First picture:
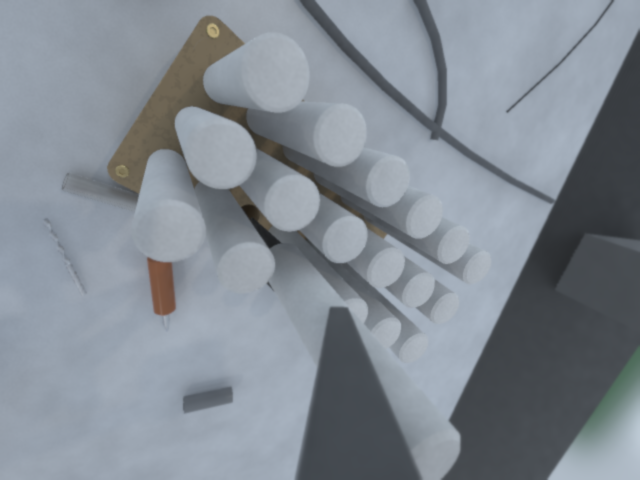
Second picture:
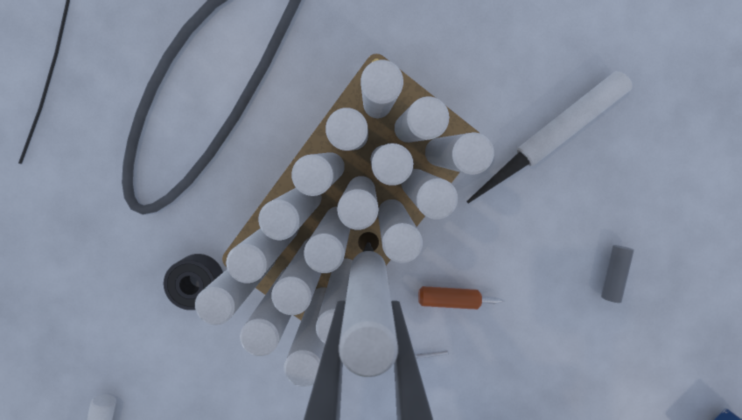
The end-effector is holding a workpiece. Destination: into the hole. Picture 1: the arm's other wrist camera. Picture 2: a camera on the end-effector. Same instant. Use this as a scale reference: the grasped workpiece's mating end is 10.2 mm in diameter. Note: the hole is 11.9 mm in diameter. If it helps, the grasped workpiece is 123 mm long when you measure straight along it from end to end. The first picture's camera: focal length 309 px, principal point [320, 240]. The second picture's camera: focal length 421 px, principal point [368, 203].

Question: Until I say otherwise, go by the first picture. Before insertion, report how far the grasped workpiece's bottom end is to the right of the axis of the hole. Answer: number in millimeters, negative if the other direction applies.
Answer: 0.4

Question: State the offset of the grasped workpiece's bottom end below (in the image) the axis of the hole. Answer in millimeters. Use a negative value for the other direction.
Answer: 0.0

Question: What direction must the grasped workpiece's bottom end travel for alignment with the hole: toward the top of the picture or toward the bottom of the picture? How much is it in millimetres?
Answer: 0.0 mm

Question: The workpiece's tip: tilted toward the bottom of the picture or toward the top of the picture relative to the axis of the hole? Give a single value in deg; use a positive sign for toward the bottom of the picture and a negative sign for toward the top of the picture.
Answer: 0

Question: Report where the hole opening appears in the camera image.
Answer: [248, 215]

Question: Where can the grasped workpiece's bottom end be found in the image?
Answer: [252, 219]

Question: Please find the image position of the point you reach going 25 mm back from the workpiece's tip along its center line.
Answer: [266, 239]

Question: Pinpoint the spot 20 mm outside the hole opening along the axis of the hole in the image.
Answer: [258, 229]

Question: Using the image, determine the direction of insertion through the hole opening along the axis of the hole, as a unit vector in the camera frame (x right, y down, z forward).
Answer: [-0.41, -0.39, 0.82]

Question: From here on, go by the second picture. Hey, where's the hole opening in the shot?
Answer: [368, 242]

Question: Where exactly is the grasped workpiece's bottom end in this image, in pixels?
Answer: [368, 244]

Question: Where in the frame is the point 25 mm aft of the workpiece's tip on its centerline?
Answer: [368, 255]

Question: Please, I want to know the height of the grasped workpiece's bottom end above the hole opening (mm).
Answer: 6.4

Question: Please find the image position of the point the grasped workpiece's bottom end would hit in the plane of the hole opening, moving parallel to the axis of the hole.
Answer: [368, 241]

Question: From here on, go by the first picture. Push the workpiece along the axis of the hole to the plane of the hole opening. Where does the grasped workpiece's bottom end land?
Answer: [249, 215]

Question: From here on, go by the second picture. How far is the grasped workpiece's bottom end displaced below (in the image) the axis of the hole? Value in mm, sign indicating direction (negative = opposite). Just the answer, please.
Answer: -0.4
